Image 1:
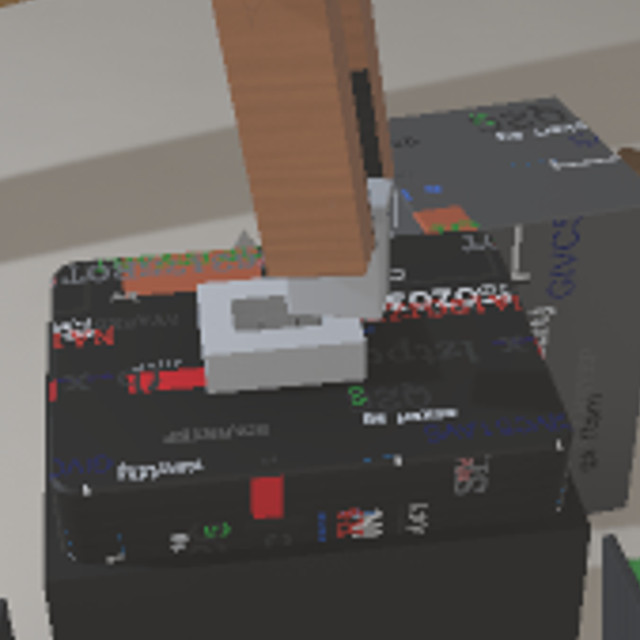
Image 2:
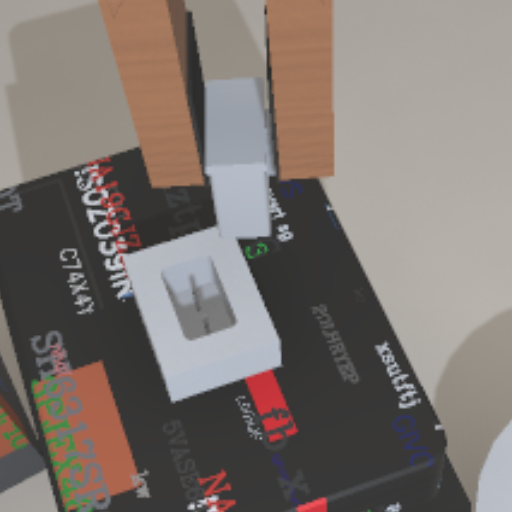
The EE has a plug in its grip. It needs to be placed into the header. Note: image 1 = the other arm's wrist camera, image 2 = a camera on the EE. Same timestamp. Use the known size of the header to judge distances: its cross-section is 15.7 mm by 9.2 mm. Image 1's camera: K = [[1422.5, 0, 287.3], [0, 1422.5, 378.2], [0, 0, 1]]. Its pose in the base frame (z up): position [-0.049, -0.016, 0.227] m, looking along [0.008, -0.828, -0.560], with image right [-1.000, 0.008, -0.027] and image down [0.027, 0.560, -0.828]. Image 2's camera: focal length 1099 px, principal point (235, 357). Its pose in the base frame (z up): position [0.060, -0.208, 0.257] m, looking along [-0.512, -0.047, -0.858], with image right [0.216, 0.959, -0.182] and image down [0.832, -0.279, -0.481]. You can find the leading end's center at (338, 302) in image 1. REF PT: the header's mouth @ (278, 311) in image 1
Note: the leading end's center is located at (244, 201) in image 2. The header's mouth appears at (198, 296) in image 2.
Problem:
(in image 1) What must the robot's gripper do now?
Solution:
Swing the plug's rear end 3° right, pivoting on its leading end. Turn it 18° counterclockwise, as seen from its rear end. Move the plug 10 mm left and 11 mm farther from the camera. Then push it straight in.
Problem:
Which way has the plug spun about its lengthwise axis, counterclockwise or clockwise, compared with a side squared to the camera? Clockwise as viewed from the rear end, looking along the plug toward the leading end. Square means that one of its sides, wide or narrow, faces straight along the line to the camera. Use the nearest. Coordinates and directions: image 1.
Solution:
Clockwise
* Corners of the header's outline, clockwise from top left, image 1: (229, 299), (321, 291), (328, 324), (234, 332)
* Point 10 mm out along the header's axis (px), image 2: (191, 261)
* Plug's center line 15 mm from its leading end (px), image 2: (237, 143)
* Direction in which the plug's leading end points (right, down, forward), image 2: [0.08, 0.47, 0.88]
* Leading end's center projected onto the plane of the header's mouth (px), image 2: (249, 238)
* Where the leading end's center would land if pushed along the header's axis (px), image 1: (338, 352)
